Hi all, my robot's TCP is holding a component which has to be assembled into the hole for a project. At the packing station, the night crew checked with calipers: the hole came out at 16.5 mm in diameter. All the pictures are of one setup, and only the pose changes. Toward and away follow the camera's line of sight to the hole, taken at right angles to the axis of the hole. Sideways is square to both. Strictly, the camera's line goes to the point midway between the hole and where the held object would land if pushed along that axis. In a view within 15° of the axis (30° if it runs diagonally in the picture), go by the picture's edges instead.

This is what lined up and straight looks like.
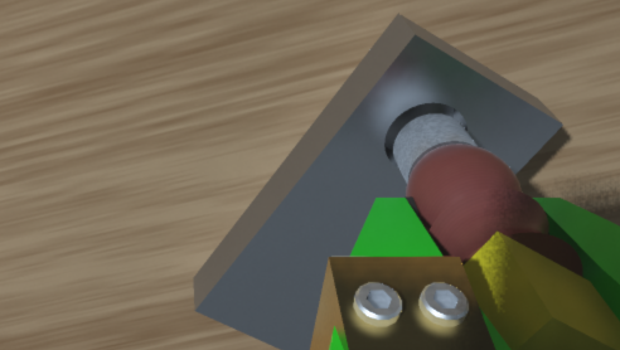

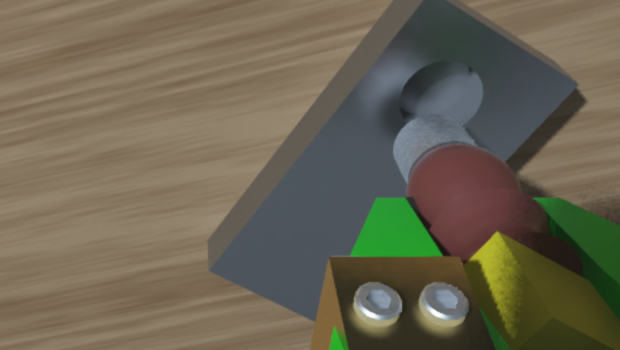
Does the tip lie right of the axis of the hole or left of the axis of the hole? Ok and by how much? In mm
Left, 6.5 mm
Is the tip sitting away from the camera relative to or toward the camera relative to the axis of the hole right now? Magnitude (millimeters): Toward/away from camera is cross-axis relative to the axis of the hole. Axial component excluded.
Away, 3.8 mm
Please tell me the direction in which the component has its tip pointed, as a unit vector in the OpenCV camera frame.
[0.00, -0.48, 0.88]
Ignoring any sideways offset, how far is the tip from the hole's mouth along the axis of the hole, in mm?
6.7 mm

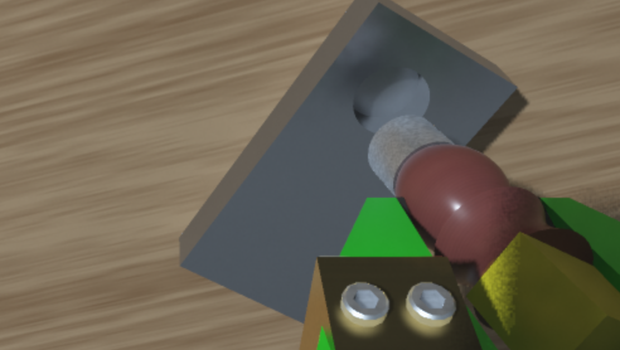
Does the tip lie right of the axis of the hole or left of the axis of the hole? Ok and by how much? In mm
Left, 2.8 mm
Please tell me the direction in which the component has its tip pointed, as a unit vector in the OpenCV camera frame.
[-0.20, -0.46, 0.87]
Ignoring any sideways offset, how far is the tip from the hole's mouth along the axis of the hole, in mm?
17.1 mm

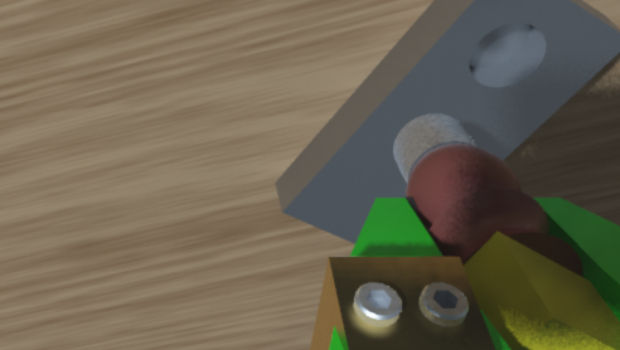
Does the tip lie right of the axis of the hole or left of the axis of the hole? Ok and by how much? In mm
Left, 22.3 mm
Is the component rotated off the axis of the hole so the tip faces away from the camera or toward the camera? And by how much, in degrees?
Away, 8 deg
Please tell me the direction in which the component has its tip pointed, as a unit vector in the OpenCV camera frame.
[0.00, -0.48, 0.88]
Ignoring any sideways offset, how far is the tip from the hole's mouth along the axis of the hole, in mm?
23.3 mm

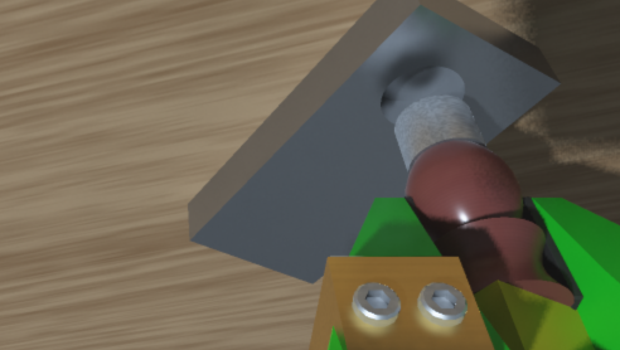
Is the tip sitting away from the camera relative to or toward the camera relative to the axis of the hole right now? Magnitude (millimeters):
Toward, 0.3 mm
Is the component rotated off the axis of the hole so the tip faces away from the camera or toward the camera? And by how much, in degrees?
Toward, 2 deg
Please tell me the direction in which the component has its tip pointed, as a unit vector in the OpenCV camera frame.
[-0.03, -0.72, 0.70]
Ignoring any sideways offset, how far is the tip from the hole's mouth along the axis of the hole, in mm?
6.8 mm

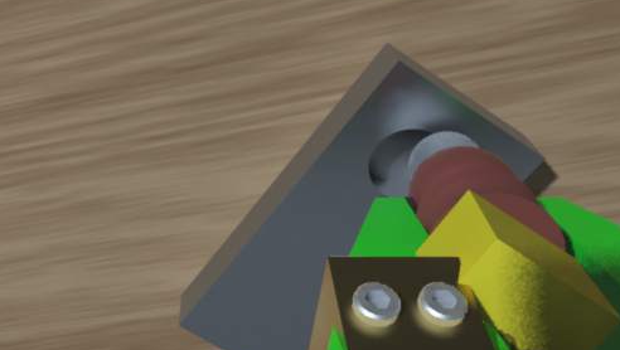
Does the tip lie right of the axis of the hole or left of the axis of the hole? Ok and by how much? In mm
Right, 6.2 mm
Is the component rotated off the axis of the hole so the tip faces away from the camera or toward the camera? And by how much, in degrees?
Away, 11 deg
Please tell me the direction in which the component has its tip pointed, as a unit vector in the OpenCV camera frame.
[0.18, -0.26, 0.95]
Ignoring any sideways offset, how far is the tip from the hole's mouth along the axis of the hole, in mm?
3.4 mm

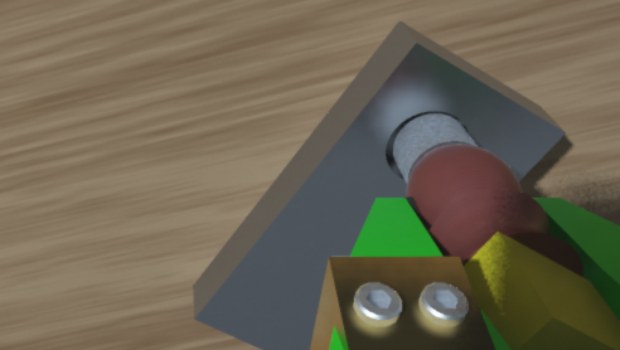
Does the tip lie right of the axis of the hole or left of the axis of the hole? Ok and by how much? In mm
Right, 0.6 mm
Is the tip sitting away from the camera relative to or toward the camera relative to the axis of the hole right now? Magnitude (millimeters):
Toward, 0.7 mm
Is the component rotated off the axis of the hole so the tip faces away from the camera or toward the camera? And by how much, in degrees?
0 deg
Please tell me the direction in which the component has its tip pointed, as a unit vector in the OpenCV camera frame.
[0.00, -0.48, 0.88]
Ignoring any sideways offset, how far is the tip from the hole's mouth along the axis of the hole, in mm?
0.2 mm

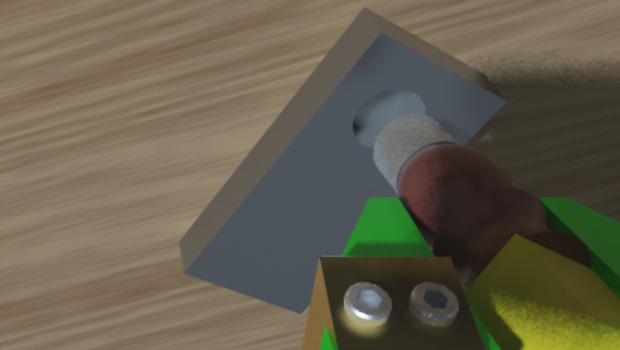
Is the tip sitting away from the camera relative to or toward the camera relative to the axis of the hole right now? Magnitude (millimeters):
Toward, 8.5 mm
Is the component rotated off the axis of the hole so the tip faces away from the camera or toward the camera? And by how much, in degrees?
Away, 4 deg
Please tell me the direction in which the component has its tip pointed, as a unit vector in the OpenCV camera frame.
[-0.16, -0.47, 0.87]
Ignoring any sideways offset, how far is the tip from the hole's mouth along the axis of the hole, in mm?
18.8 mm
